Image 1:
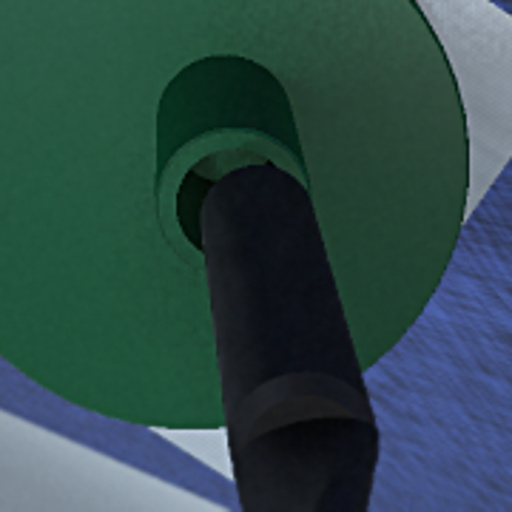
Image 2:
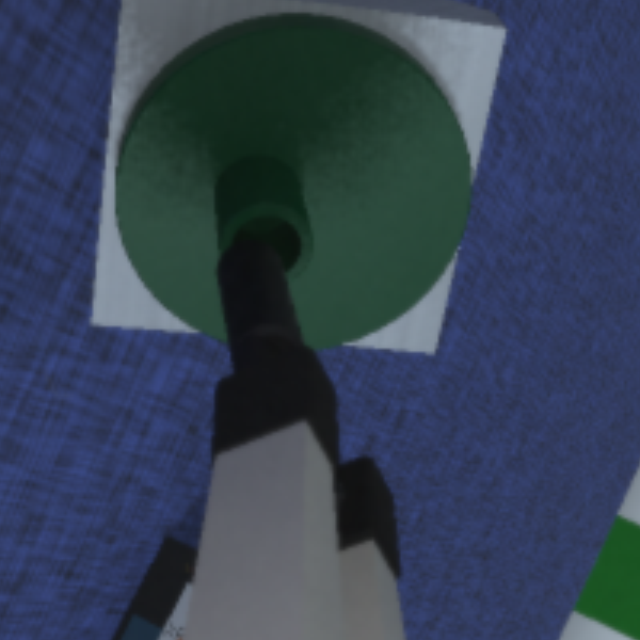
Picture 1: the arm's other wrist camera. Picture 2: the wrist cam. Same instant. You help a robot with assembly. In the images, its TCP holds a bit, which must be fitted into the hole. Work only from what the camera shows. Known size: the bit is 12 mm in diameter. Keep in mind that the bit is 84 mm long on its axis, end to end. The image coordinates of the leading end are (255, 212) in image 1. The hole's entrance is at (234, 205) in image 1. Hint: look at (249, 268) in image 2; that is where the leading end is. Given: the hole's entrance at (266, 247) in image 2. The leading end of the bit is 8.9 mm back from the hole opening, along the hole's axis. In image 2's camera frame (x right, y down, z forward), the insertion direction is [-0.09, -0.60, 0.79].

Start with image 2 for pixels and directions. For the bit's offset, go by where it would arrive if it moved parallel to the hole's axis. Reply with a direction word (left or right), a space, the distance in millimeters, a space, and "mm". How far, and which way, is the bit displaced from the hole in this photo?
left 3.7 mm
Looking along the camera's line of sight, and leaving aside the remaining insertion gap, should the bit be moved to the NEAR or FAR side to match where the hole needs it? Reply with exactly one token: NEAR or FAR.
FAR
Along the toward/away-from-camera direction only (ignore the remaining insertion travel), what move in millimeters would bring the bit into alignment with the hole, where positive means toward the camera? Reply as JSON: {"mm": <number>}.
{"mm": -0.7}
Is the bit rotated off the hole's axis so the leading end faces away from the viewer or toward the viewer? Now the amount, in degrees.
2.9 degrees away
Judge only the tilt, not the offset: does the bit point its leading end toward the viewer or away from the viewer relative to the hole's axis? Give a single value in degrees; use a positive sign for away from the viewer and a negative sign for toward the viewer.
+2.9
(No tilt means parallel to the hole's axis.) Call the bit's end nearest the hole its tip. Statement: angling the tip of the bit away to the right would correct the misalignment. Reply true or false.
true
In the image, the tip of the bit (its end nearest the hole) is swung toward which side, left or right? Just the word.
left
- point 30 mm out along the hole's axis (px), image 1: (251, 352)
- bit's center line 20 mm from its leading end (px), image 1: (278, 322)
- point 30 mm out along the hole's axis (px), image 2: (278, 324)
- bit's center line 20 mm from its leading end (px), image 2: (259, 314)
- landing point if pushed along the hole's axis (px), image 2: (246, 247)
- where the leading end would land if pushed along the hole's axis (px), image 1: (250, 177)
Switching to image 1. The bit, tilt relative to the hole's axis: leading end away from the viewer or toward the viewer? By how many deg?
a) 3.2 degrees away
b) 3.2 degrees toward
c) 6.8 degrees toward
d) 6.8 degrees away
b
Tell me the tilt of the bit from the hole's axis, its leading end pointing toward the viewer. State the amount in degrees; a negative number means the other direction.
+3.2
